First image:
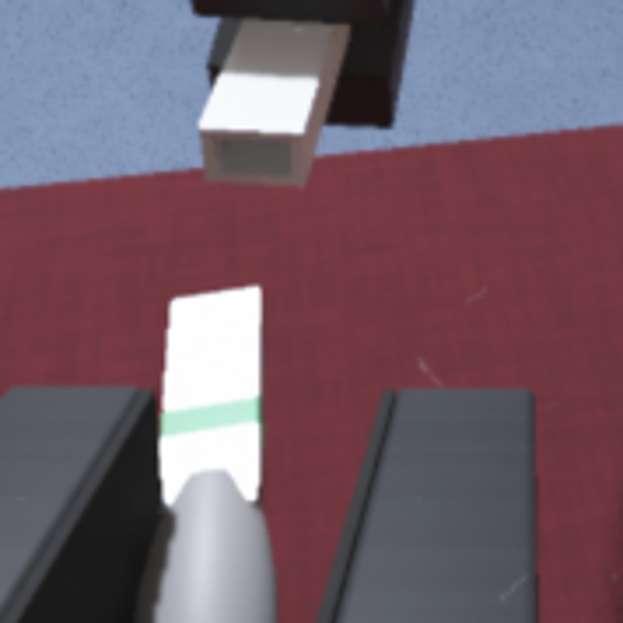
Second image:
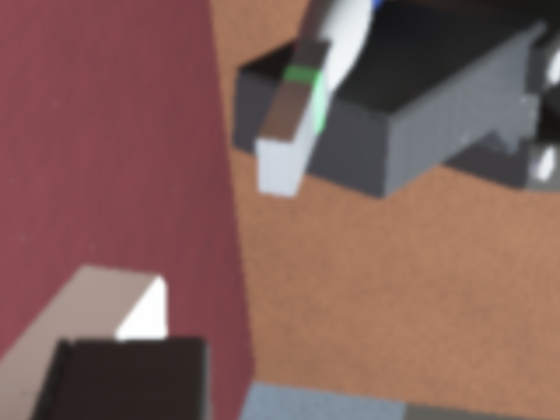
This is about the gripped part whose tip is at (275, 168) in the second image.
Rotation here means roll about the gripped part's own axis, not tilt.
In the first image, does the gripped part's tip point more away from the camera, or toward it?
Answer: away
